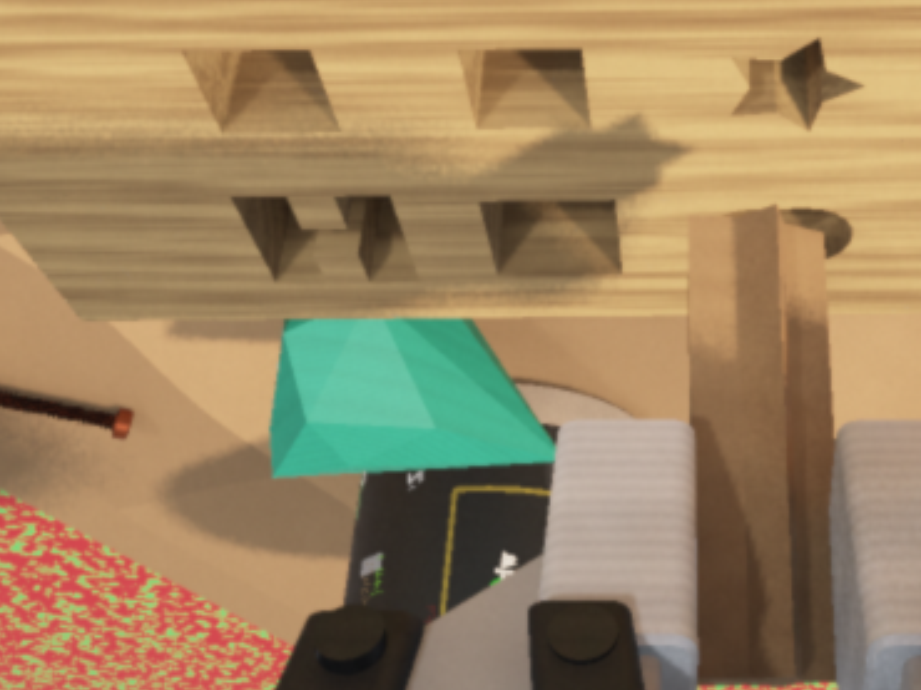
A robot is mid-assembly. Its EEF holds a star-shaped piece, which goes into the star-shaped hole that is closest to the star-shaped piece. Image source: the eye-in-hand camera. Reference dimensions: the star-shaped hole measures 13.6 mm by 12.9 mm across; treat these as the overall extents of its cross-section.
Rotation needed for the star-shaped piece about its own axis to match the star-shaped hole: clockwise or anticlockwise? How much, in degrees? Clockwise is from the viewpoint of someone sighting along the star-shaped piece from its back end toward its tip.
Anticlockwise, 1°
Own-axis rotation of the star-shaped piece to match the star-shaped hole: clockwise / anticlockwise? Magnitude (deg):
Anticlockwise, 1°
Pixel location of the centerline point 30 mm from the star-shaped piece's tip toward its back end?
(758, 566)
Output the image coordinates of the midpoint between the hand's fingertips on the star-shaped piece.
(761, 502)
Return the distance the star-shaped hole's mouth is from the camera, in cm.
12.3 cm
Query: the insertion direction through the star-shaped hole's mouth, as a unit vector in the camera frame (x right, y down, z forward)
[0.00, -0.85, 0.53]
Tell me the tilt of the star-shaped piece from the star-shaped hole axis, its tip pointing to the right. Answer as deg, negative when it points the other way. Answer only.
1
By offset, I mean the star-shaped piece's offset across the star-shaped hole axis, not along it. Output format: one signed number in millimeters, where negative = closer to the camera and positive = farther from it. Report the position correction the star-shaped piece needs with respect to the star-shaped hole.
-3.0
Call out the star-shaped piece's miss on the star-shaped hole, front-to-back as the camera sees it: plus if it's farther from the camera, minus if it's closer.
+3.0 mm
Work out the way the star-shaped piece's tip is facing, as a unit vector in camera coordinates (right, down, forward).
[-0.01, -0.93, 0.36]
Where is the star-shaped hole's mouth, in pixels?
(791, 87)
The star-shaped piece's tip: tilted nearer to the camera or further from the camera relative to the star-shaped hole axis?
Nearer
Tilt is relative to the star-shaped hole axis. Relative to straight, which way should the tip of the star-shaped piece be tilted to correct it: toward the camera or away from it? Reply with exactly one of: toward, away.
away
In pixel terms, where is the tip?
(748, 233)
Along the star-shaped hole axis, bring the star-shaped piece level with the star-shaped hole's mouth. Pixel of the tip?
(744, 110)
